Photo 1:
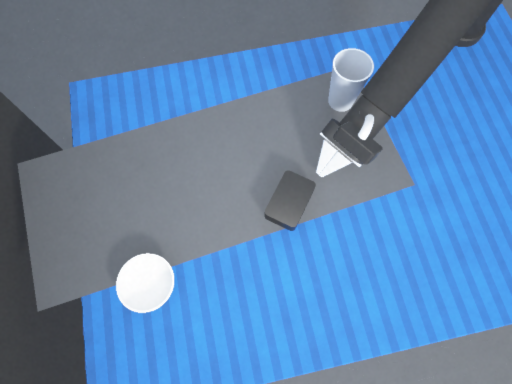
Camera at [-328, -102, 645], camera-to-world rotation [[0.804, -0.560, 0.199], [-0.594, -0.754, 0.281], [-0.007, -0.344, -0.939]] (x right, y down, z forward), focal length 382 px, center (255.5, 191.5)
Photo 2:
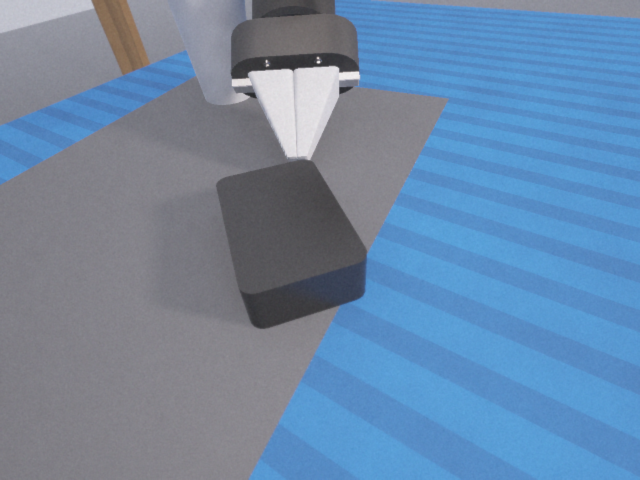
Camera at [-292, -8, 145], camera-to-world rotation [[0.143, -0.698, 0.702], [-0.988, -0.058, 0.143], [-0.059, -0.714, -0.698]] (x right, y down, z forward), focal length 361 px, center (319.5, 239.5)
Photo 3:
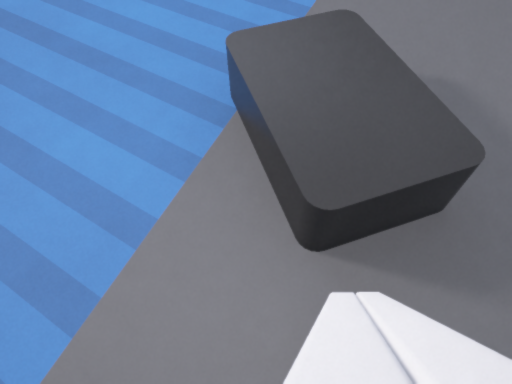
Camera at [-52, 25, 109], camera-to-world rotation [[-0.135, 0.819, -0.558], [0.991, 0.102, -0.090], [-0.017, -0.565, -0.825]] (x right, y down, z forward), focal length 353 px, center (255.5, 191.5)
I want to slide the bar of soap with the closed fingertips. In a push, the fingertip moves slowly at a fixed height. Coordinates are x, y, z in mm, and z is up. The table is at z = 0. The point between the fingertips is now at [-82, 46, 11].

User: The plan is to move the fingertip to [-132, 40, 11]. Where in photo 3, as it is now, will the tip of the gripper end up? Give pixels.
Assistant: [335, 167]

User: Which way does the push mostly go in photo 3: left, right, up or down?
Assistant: up

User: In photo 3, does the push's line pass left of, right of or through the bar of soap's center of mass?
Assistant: Through it

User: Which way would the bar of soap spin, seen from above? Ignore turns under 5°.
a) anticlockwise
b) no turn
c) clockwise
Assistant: b

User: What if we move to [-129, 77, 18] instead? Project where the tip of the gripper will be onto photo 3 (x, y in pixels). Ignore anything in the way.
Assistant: [452, 172]

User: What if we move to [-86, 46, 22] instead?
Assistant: [361, 286]
